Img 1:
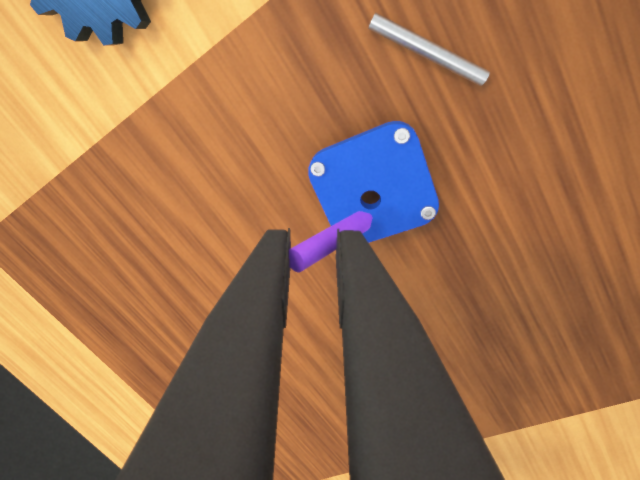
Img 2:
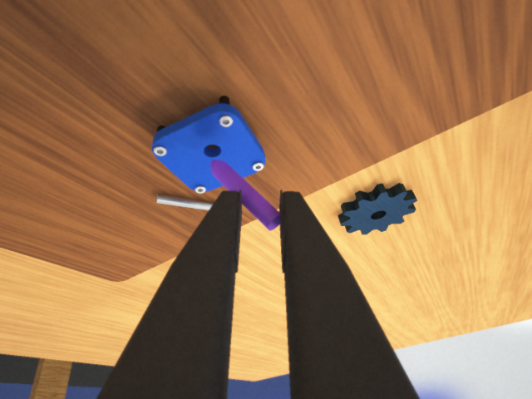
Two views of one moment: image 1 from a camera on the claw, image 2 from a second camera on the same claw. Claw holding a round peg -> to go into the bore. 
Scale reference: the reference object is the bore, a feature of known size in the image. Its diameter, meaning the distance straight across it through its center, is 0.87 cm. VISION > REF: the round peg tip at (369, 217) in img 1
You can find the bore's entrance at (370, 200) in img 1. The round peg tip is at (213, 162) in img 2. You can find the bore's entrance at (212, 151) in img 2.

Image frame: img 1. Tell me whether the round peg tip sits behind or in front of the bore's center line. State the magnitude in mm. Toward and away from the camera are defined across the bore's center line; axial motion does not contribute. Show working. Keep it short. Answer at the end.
Img 1: tip at (369, 217), bore at (370, 200)
Img 2: tip at (213, 162), bore at (212, 151)
Let g be the gap along the axis, d the offset away from img 1's camera, and s the offset to the right in img 1
s ≈ -0.6 mm
In img 1 it looks 6.8 mm out along the axis: 0.38 g + 0.93 d = 6.8
In img 2 it looks 5.3 mm out along the axis: 0.7 g - 0.71 d + 0.11 s = 5.3
Solving: g = 10.7 mm, d = 3.0 mm
=> behind, 3.0 mm
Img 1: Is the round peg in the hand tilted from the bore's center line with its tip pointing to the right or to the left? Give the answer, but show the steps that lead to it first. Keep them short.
Tip at (369, 217)
30 mm back along its center line: (321, 245)
If it were straight, that would be at (368, 254)
The difference has a component of 48.3 px to the left
At about 2.94 px/mm, that's 48.3 / 2.94 = 16.4 mm
Its back end leans asin(16.4 / 30) = 33° that way, so its tip points to the right
=> right
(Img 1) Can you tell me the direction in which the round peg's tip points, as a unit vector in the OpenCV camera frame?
[0.65, -0.37, 0.66]
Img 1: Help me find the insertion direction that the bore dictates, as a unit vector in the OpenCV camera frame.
[0.13, -0.47, 0.88]
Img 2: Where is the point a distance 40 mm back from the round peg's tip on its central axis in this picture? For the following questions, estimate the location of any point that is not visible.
(270, 217)
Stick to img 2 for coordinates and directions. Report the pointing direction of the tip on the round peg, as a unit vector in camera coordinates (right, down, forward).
[-0.64, -0.60, 0.47]
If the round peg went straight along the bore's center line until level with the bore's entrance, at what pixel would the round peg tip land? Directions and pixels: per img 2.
(212, 146)
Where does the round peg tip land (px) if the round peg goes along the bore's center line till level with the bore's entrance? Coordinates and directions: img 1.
(369, 206)
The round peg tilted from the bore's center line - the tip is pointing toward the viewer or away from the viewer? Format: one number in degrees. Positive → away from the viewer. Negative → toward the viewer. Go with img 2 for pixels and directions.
4
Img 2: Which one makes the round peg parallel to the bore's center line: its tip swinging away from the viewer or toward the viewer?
toward
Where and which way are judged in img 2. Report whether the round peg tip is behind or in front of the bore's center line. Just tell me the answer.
in front
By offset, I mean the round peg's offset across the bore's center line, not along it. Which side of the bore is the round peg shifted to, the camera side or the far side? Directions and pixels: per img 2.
The camera side, 3.1 mm.
